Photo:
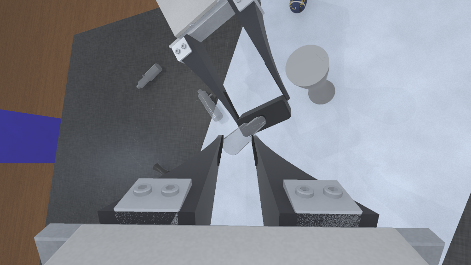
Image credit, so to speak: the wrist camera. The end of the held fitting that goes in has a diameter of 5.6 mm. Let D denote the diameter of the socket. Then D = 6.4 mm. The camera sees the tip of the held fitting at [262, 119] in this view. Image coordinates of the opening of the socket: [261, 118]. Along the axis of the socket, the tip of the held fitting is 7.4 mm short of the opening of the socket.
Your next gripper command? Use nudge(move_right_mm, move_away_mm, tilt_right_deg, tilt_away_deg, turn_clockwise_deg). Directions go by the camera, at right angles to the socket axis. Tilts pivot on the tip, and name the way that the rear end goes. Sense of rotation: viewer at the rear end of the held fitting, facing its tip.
nudge(-0.5, 1.8, 14, -10, 0)
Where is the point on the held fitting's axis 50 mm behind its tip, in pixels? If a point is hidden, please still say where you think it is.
[230, 145]
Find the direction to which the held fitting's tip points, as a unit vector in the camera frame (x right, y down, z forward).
[0.50, -0.38, 0.78]
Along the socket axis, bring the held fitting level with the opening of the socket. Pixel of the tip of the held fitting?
[263, 116]
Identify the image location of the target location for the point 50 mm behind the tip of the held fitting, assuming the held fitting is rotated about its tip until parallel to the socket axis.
[251, 143]
